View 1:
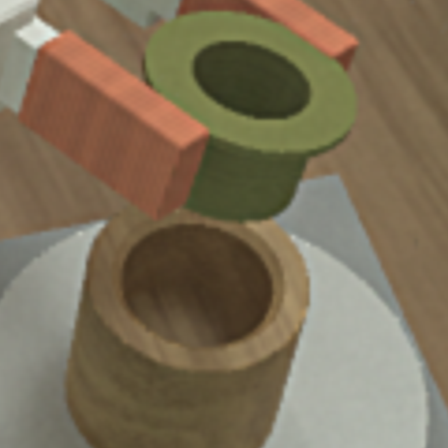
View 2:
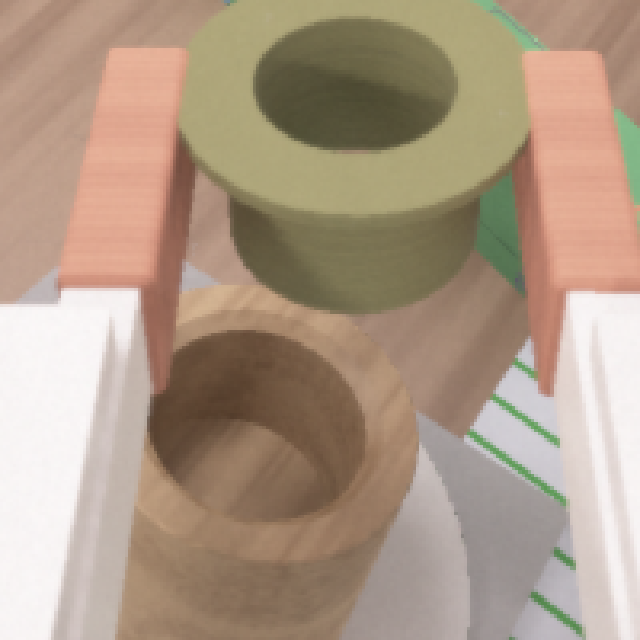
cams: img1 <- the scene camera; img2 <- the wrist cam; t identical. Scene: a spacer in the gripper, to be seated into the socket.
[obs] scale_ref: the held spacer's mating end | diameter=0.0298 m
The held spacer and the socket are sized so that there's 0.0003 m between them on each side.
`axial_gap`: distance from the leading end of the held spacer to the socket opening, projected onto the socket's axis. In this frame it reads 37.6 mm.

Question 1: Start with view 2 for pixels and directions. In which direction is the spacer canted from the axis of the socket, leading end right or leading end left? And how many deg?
Right, 13°
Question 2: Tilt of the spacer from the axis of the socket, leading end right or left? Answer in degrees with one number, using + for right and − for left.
13
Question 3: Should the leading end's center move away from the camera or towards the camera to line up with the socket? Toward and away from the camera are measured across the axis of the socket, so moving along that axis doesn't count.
Towards
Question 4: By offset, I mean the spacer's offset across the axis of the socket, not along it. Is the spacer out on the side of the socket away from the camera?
Yes
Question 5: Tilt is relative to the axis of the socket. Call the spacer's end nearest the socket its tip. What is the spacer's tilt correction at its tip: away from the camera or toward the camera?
The tip needs 5° toward the camera.
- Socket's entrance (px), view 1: (198, 278)
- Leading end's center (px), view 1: (219, 169)
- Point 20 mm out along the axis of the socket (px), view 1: (213, 215)
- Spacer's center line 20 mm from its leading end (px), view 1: (249, 86)
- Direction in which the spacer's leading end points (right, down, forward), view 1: [-0.22, 0.68, 0.70]
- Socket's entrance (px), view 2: (260, 410)
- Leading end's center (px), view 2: (354, 216)
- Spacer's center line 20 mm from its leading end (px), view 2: (355, 91)
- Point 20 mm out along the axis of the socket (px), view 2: (294, 312)
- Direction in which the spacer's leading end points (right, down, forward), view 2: [-0.01, 0.79, 0.61]
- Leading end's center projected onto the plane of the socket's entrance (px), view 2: (285, 408)
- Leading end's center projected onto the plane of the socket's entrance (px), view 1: (190, 290)
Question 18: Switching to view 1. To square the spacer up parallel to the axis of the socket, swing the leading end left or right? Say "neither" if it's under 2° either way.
Right
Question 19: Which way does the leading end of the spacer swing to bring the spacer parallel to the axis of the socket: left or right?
Right
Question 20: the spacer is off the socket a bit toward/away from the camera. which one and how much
toward, 3.3 mm
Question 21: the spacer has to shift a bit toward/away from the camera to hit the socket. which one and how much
away, 3.3 mm
